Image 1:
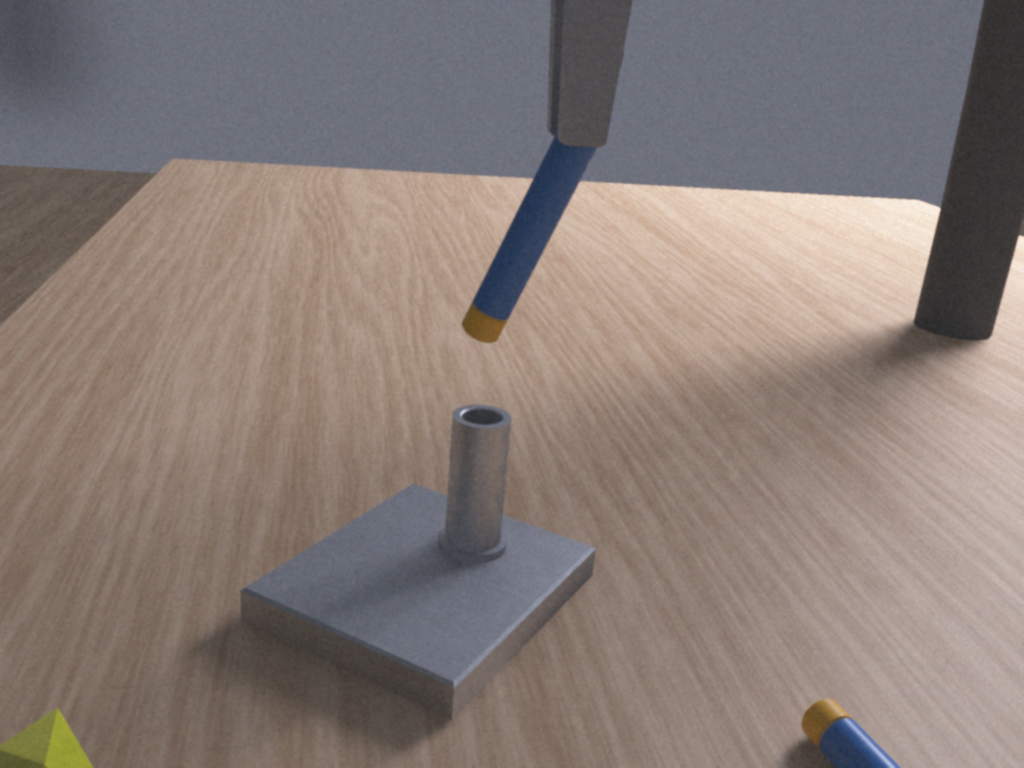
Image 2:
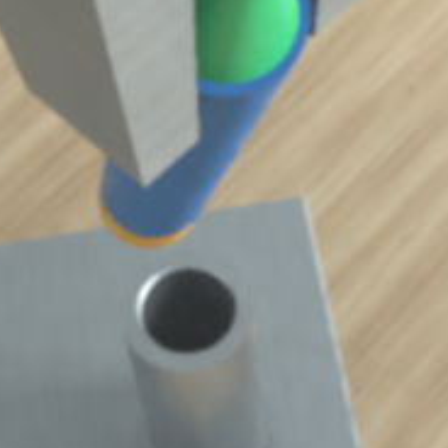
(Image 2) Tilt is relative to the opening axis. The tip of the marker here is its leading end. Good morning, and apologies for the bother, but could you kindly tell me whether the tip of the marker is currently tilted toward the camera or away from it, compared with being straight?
Away
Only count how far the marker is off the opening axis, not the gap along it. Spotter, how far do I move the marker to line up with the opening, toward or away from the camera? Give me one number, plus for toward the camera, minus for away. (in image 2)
+1.9 mm
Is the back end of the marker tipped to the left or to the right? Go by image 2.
right
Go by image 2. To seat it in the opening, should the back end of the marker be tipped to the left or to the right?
left
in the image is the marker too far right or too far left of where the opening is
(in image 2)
too far left
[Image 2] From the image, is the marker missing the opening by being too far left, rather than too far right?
Yes
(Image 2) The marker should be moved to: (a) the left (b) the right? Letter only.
b
